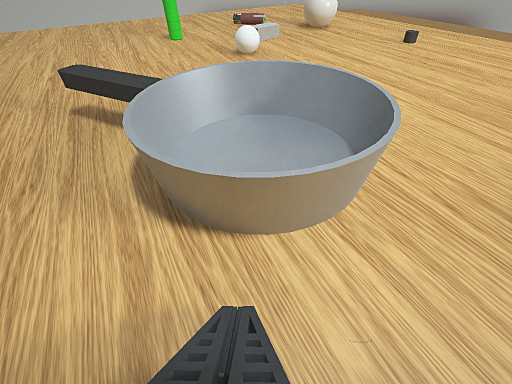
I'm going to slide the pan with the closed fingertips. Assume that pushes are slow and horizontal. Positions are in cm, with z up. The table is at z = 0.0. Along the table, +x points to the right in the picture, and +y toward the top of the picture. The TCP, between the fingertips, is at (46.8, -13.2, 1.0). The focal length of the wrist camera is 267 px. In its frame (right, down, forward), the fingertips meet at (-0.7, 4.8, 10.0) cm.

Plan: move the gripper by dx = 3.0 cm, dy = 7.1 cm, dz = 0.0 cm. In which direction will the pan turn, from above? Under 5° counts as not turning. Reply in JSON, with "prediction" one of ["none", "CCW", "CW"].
{"prediction": "CCW"}

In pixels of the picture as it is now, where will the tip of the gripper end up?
(296, 192)

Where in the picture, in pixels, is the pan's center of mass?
(251, 138)
